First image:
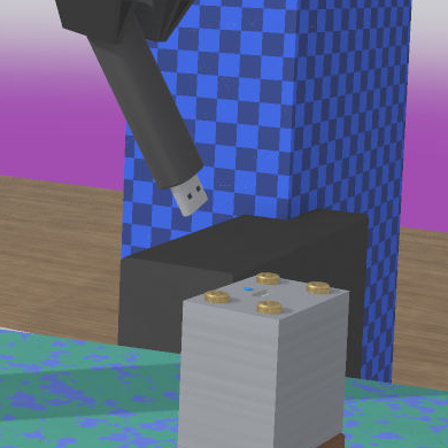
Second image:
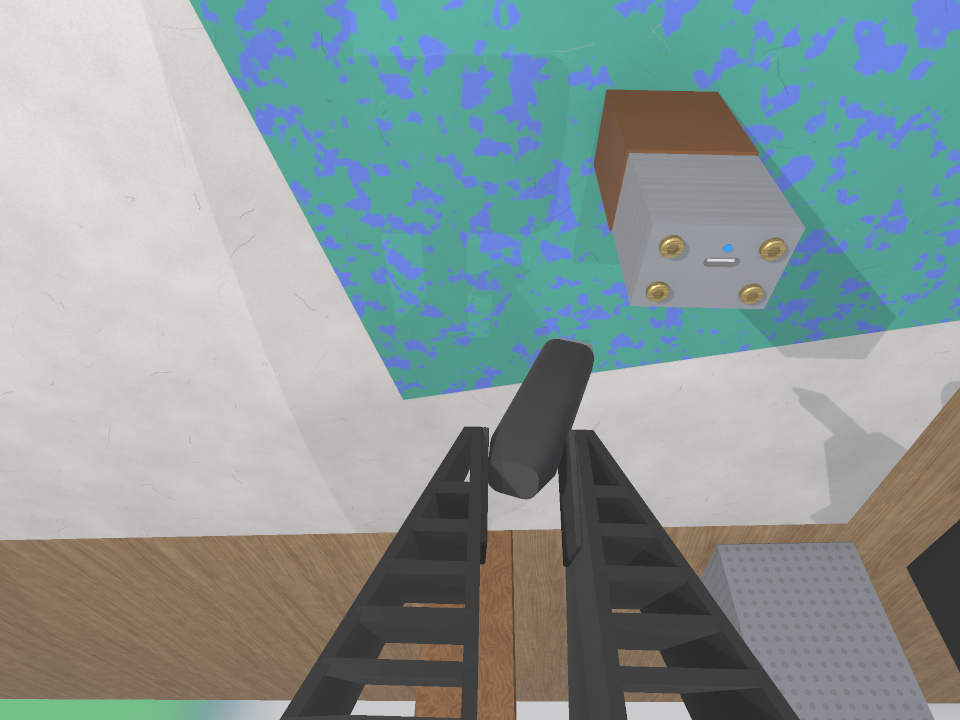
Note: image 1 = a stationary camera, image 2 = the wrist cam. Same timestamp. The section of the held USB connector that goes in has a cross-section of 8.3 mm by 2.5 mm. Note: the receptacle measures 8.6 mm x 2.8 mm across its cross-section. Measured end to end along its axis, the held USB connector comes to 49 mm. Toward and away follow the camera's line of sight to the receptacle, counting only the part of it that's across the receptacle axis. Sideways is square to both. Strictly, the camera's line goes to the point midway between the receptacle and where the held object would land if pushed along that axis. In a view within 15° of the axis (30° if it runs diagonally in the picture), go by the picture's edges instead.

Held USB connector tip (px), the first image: [196, 208]
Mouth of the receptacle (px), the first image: [263, 292]
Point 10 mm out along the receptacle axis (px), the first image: [265, 250]
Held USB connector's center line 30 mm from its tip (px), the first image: [134, 76]
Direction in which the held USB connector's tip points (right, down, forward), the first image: [0.42, 0.90, 0.15]
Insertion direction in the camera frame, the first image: [-0.04, 1.00, 0.09]
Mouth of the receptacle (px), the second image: [721, 262]
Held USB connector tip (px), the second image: [573, 345]
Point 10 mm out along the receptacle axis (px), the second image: [733, 289]
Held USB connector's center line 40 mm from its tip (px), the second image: [527, 445]
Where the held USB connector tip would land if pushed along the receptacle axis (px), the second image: [563, 271]
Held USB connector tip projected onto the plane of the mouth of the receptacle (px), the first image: [191, 329]

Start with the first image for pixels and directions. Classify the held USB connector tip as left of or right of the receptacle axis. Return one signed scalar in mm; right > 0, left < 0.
-15.4

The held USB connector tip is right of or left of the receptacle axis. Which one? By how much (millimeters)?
Left, 15.4 mm

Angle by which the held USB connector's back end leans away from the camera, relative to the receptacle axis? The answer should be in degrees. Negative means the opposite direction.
-6

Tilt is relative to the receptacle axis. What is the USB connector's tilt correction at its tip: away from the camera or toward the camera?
The tip needs 6° toward the camera.

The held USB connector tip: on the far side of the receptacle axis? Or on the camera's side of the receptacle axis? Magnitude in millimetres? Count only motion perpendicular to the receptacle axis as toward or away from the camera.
Camera's side, 34.1 mm

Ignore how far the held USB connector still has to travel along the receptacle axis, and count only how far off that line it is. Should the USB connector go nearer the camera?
No

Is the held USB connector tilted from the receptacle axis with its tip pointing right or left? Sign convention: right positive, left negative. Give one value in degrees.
26

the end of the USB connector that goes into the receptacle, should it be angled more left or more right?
left

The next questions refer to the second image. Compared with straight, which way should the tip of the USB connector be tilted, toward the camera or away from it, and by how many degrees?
Toward the camera, 26°

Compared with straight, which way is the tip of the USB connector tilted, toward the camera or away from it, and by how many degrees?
Away from the camera, 26°
